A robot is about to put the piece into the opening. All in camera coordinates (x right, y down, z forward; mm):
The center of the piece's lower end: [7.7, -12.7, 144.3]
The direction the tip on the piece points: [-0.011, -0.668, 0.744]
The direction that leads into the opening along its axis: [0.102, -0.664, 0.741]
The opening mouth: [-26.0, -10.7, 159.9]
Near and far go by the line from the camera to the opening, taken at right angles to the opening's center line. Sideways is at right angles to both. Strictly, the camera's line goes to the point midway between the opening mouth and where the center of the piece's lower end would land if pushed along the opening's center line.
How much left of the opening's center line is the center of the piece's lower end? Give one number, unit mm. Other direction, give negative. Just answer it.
-31.0
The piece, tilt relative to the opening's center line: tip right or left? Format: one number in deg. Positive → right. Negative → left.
-6
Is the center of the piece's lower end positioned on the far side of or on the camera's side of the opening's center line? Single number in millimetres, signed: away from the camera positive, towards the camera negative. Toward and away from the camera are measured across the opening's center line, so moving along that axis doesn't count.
-19.4
